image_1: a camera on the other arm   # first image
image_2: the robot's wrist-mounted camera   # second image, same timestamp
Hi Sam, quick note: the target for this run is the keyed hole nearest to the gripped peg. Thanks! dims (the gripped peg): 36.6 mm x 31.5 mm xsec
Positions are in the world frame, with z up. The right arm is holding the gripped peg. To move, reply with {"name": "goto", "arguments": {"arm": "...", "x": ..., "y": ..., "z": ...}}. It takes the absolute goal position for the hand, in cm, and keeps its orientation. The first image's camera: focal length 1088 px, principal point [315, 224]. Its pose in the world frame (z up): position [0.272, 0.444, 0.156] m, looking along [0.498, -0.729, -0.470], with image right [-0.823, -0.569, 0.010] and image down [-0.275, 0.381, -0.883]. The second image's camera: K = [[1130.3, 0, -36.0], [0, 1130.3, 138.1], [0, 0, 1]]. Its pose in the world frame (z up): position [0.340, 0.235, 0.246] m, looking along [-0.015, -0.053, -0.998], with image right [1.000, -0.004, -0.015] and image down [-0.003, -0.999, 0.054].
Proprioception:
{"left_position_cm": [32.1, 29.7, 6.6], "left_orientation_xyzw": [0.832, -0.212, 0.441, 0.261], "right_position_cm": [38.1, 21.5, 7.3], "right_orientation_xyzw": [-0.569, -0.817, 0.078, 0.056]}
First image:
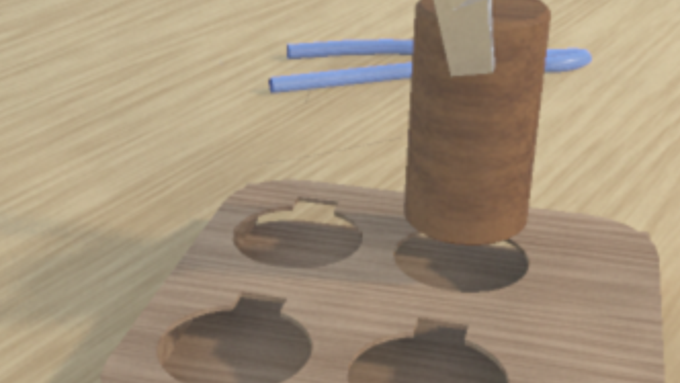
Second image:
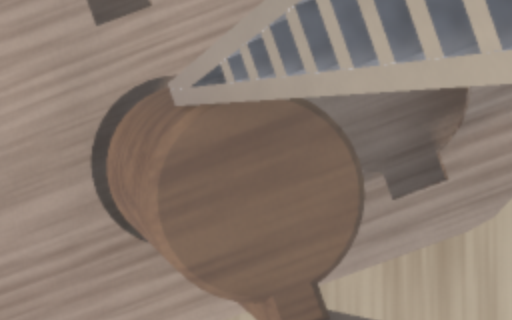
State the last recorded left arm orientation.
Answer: [0.832, -0.212, 0.441, 0.261]
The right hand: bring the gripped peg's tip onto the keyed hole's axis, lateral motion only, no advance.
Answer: {"name": "goto", "arguments": {"arm": "right", "x": 38.1, "y": 21.5, "z": 7.3}}
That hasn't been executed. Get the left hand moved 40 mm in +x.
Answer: {"name": "goto", "arguments": {"arm": "left", "x": 36.1, "y": 29.7, "z": 6.6}}
